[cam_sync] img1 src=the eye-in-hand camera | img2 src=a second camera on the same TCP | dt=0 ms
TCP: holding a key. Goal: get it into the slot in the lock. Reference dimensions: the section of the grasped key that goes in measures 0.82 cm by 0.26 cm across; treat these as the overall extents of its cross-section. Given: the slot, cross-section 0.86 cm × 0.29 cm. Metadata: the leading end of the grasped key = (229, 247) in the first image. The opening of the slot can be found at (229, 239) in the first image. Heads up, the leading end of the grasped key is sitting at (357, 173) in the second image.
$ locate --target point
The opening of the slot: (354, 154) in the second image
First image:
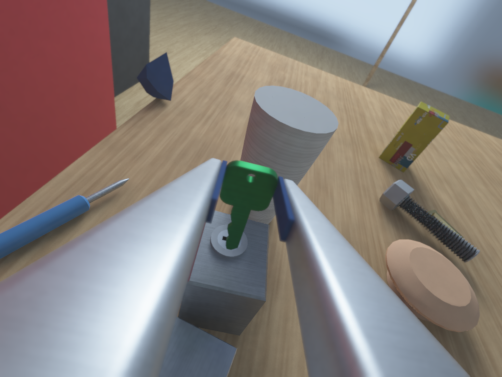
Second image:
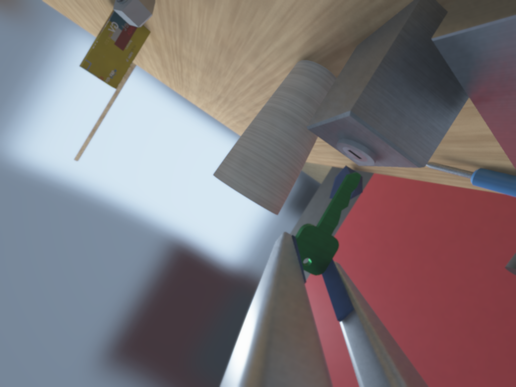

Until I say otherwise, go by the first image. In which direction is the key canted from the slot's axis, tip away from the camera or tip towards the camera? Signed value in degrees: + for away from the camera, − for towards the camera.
-1
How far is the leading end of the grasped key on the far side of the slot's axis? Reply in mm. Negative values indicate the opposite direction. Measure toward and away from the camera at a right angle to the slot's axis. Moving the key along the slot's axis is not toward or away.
-12.5
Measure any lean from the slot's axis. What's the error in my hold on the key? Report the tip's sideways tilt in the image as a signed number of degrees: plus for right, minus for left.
3°
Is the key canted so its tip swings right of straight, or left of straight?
Right
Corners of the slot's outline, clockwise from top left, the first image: (222, 235), (237, 239), (236, 243), (222, 240)
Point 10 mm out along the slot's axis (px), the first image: (233, 229)
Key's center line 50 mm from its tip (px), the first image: (252, 173)
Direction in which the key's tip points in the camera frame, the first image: [-0.24, 0.72, 0.65]
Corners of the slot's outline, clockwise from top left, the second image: (347, 150), (350, 149), (362, 158), (359, 158)
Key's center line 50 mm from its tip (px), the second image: (305, 262)
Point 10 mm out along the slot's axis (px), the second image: (344, 170)
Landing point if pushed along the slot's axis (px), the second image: (369, 154)
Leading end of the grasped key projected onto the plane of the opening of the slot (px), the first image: (224, 258)
